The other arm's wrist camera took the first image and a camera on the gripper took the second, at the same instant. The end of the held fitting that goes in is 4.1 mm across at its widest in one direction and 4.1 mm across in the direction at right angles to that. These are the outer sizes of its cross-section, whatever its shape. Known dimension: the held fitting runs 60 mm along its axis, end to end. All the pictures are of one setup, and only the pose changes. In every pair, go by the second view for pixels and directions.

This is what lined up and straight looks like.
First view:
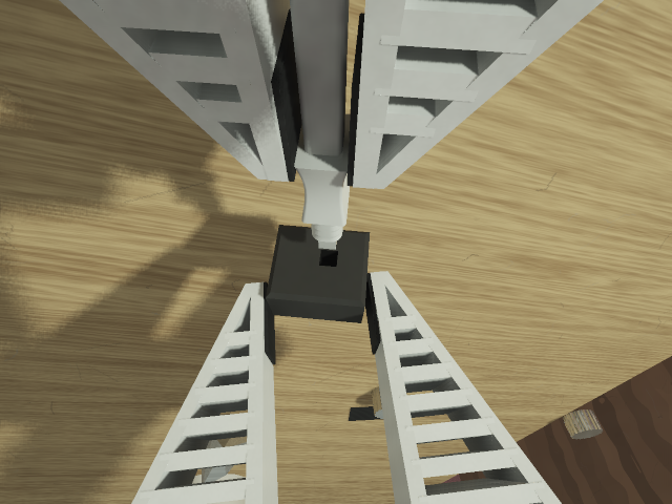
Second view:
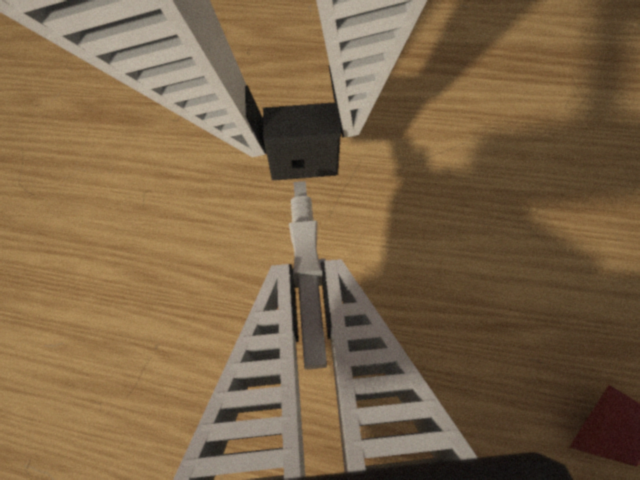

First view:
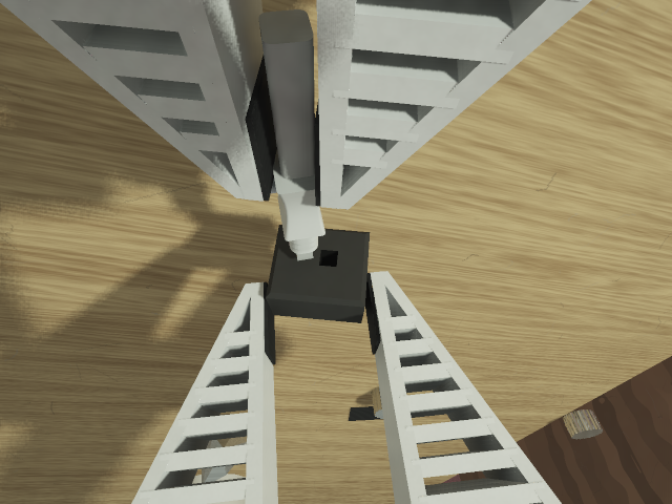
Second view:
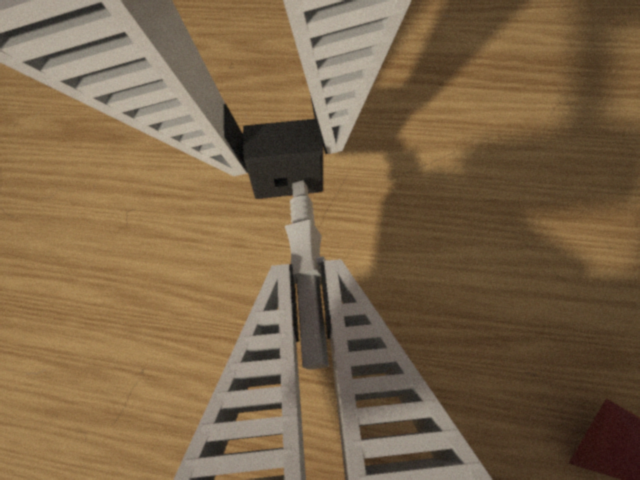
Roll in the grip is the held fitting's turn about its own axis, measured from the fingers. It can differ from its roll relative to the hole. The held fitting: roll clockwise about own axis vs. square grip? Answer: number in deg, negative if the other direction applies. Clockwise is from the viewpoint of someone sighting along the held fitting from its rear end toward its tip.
-17

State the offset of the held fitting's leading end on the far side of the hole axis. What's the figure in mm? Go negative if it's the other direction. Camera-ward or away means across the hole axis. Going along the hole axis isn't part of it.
-0.2

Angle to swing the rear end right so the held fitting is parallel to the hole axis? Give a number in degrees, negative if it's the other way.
2

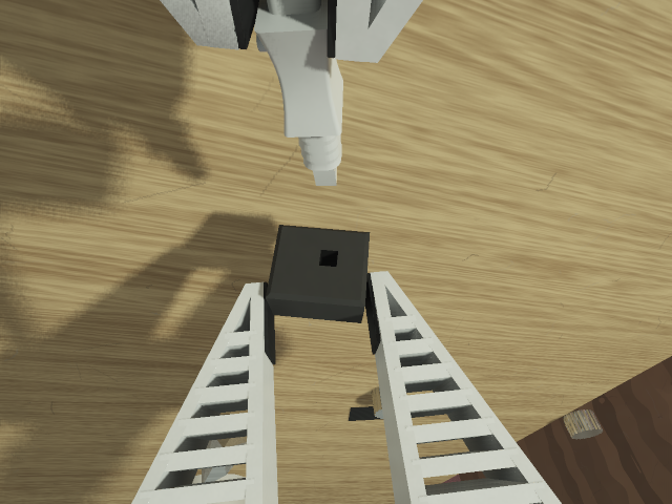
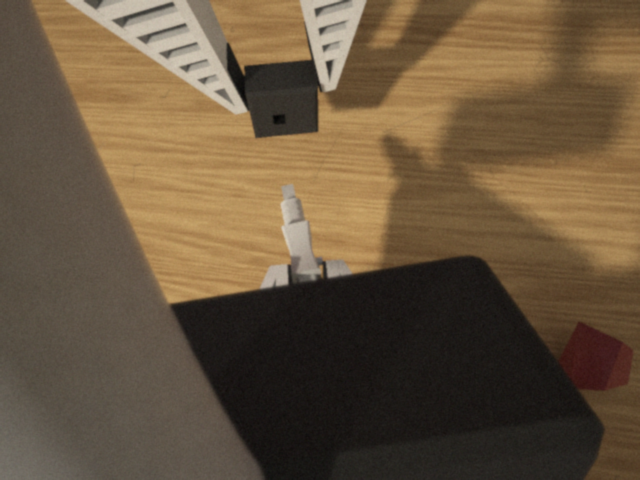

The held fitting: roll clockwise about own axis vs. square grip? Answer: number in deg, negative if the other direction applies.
-4

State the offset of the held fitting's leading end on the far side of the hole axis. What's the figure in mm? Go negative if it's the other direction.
3.6

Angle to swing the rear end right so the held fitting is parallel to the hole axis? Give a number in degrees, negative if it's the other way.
-5
